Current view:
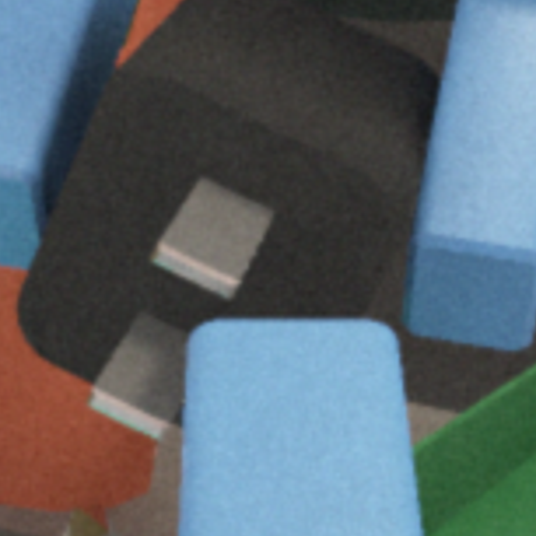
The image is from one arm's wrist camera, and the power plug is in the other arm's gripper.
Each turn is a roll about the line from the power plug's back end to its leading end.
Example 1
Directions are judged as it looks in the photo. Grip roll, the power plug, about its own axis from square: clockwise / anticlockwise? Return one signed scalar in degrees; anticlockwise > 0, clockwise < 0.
-18
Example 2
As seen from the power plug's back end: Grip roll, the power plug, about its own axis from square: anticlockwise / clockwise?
anticlockwise
